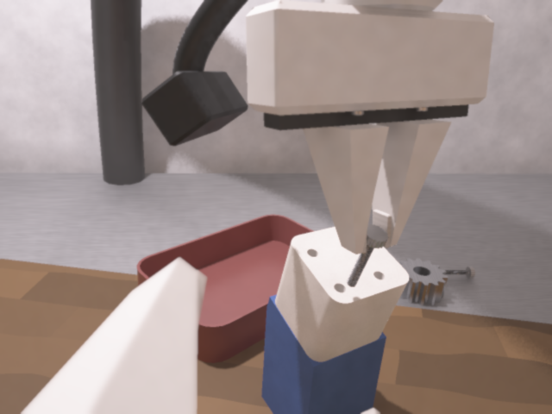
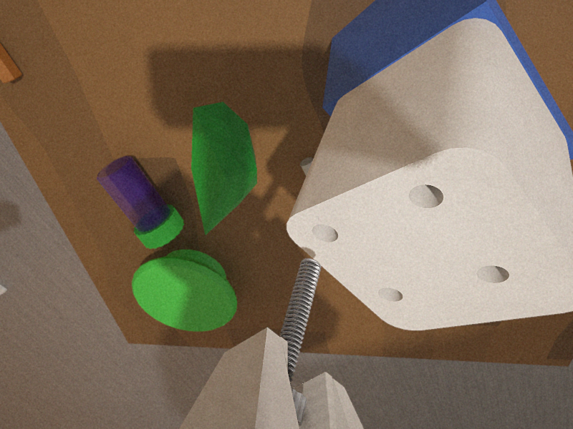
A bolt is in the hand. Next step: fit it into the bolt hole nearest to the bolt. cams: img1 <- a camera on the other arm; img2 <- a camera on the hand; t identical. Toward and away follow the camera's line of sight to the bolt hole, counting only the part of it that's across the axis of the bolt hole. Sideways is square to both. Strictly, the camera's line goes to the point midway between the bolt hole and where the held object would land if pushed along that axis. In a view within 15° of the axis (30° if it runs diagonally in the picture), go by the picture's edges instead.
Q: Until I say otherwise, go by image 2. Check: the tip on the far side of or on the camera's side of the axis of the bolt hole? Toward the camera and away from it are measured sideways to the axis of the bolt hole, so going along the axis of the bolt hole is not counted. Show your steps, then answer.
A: Image 2: tip at (311, 263), bolt hole at (325, 233)
Image 1: tip at (350, 283), bolt hole at (339, 288)
Let g be the gap along the axis, d the offset away from image 2's camera, and s the offset to the right in image 2
s ≈ -0.8 mm
In image 2 it looks 7.7 mm out along the axis: 0.79 g + 0.61 d = 7.7
In image 1 it looks 4.2 mm across the axis (right is positive): 1.0 d + 0.04 s = 4.2
Solving: g = 6.5 mm, d = 4.2 mm
=> Far side

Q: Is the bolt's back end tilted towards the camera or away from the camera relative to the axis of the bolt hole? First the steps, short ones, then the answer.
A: If it were straight, the bolt would be seen about 57° from end-on
It's seen about 60° from end-on
Its back end leans 60 - 57 = 3° away from the camera, so its tip points towards the camera
=> Away
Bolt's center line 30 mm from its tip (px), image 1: (373, 238)
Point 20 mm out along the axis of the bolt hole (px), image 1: (351, 259)
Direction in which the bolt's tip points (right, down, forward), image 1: [-0.25, 0.80, 0.55]
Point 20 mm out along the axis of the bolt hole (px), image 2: (300, 307)
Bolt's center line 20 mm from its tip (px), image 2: (288, 346)
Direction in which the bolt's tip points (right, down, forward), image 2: [0.26, -0.77, 0.58]
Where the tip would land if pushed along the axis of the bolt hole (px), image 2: (318, 242)
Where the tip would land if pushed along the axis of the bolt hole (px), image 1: (347, 292)

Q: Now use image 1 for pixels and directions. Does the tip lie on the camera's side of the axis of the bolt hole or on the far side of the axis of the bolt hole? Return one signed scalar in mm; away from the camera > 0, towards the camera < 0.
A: -0.9

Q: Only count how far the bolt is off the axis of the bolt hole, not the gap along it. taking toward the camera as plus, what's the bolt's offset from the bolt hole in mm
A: +0.9 mm
